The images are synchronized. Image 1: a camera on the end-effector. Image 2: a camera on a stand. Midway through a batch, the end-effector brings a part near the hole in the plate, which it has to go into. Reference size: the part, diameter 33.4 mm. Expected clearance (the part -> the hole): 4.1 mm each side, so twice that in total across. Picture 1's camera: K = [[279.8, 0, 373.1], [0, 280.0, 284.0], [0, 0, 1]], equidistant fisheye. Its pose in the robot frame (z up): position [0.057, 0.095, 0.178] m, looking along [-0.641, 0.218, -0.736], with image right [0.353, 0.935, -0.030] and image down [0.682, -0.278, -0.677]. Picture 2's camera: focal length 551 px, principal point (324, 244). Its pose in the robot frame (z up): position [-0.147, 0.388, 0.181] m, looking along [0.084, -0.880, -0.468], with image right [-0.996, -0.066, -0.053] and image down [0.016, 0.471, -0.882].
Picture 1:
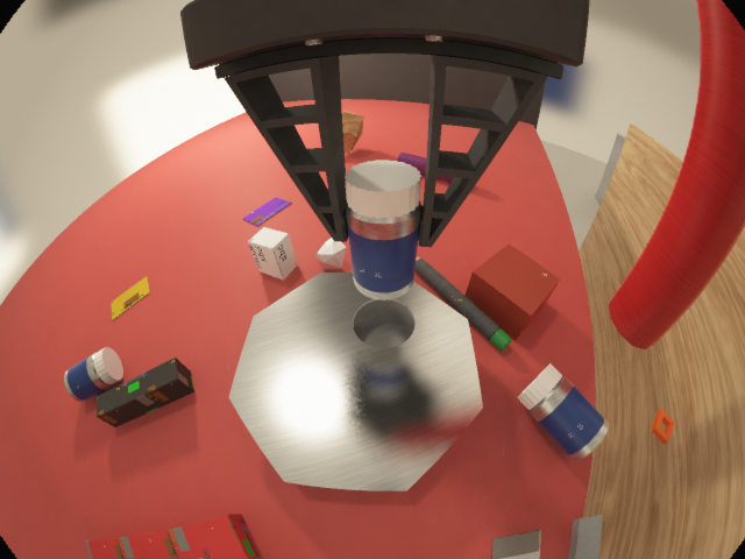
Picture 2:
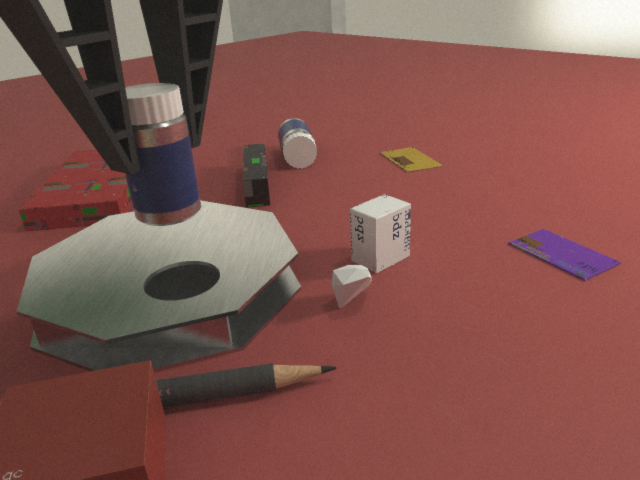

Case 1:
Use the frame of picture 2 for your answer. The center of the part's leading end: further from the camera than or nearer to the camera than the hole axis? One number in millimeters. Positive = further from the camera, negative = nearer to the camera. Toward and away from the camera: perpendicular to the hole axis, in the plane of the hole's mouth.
-0.3
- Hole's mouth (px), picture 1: (383, 321)
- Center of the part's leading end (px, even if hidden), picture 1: (383, 279)
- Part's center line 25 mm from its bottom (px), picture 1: (383, 244)
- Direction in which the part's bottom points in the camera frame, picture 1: [0.03, 0.68, 0.74]
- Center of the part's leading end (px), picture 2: (169, 213)
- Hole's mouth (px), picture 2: (182, 279)
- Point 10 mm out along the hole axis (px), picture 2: (179, 263)
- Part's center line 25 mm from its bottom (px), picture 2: (160, 167)
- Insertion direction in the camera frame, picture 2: [0.05, 0.88, 0.47]
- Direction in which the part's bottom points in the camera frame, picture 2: [0.05, 0.88, 0.47]
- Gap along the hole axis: 40.2 mm
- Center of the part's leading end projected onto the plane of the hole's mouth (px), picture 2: (182, 279)
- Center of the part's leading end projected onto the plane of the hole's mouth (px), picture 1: (383, 320)
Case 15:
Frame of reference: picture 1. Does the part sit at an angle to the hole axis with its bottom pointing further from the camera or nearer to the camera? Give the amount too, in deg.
0.0 deg
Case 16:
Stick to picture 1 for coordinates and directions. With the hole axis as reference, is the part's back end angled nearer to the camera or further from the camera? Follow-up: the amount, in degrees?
0.0 deg
